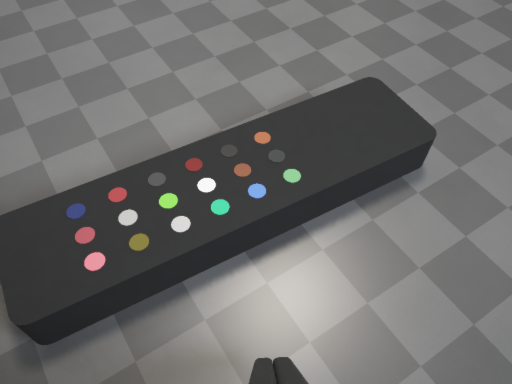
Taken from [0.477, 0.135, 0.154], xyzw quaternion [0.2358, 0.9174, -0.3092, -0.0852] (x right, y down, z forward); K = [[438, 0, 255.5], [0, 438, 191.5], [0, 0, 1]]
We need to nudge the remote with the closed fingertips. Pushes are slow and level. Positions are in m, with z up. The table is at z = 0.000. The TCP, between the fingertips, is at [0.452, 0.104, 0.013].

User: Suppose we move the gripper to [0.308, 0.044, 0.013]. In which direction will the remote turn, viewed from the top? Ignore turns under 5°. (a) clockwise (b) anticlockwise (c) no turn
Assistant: c

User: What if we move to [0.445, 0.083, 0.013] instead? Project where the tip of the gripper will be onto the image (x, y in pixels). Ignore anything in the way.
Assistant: [259, 299]
